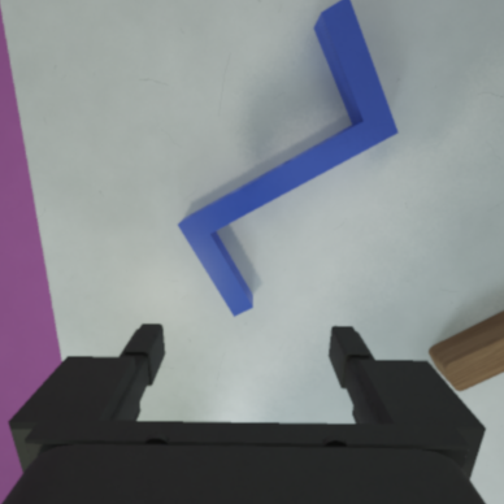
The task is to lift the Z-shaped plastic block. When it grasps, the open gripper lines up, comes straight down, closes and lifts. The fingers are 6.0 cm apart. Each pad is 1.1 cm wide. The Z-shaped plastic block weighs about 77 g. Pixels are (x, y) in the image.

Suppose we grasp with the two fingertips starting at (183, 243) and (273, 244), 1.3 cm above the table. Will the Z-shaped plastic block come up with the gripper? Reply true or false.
true
